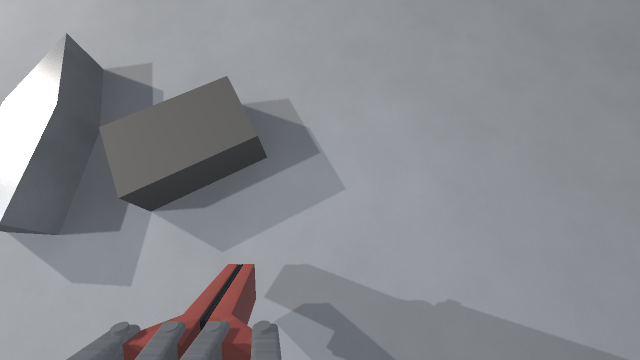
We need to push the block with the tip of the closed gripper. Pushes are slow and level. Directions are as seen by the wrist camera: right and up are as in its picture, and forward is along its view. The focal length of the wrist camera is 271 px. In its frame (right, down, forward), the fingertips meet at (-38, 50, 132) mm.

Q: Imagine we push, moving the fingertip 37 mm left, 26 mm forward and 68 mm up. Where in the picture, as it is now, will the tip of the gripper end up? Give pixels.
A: (191, 148)

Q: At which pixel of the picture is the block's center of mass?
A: (189, 143)

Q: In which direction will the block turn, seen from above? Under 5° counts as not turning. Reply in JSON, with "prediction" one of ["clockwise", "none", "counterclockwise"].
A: {"prediction": "none"}
